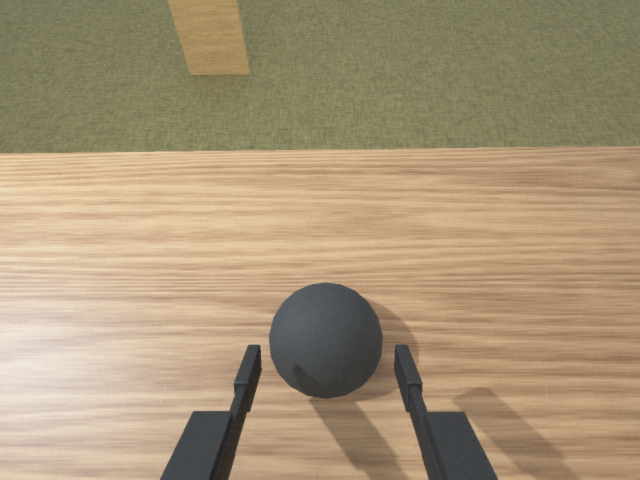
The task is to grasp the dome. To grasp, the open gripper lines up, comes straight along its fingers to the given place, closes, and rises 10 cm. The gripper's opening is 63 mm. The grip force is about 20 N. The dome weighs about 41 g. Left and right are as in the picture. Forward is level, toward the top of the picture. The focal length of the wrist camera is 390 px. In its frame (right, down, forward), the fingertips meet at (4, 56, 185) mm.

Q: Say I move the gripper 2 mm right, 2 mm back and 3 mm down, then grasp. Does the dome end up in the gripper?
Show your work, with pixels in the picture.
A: Open fingertips: (266, 364) and (399, 364)
Their height above the table: 27 mm
Way in: clear.
Between the pads: nothing. They close 2 mm short of it.
Answer: No.

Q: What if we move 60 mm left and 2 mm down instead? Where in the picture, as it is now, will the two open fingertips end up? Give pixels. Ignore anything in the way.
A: (137, 359) and (268, 359)
